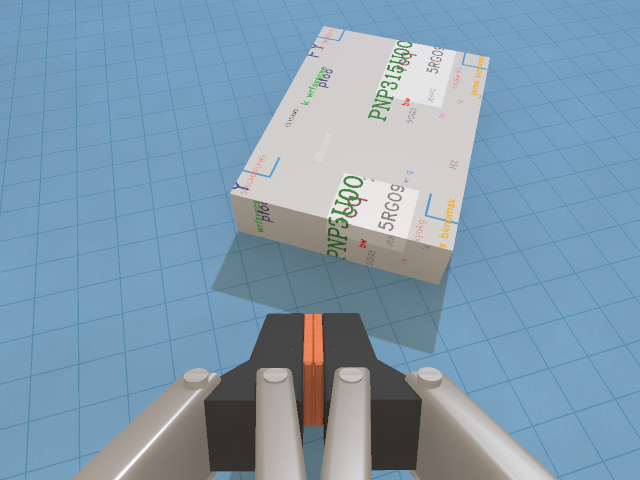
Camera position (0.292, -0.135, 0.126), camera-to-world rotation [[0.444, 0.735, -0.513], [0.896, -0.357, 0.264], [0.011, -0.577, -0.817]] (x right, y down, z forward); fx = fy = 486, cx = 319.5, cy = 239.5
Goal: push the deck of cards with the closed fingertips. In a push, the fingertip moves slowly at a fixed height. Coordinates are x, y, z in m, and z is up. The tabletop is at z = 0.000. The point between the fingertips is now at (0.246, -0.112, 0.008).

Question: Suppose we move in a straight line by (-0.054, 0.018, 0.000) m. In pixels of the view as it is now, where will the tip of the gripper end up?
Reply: (289, 179)

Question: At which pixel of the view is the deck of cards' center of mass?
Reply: (373, 137)

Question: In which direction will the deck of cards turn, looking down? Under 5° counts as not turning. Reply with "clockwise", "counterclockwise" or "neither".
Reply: clockwise
